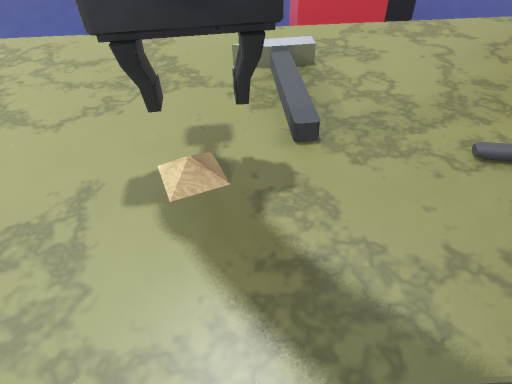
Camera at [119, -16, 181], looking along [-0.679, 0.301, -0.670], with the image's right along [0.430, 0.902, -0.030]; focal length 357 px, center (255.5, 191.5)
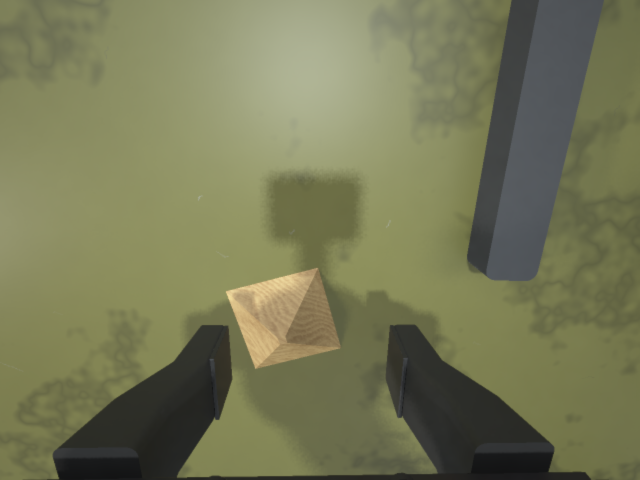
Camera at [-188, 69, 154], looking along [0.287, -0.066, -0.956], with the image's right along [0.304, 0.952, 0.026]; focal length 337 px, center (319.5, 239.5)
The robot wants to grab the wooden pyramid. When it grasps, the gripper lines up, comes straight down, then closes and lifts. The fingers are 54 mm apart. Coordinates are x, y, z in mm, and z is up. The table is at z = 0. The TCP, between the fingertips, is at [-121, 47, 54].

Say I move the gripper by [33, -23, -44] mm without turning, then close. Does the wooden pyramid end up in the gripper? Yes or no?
No
